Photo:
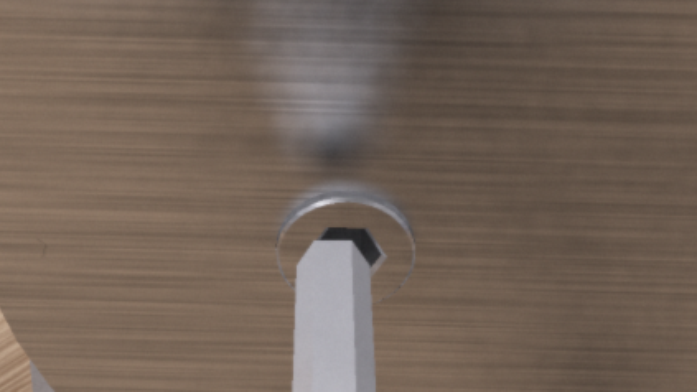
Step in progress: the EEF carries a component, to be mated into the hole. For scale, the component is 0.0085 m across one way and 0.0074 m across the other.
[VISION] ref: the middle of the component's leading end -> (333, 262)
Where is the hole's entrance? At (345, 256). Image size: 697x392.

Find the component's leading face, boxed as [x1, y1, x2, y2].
[303, 240, 362, 284]

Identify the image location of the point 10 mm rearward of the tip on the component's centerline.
(333, 323)

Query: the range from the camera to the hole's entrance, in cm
15.7 cm

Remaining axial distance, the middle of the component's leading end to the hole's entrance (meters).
0.0089 m

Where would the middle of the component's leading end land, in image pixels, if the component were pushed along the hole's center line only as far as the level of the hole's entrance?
(332, 214)

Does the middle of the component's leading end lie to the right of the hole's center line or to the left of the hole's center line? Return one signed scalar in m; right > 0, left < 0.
-0.0016

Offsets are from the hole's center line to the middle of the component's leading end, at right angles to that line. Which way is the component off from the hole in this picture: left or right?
left

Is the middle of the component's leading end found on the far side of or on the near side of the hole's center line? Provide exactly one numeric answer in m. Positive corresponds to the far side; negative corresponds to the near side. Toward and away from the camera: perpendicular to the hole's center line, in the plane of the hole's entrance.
-0.0065

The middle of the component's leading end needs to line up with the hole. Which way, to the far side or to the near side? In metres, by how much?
0.0065 m to the far side

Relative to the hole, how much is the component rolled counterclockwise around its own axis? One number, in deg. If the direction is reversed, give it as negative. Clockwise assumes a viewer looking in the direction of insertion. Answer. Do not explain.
2

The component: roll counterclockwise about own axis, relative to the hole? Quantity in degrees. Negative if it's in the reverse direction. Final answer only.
2
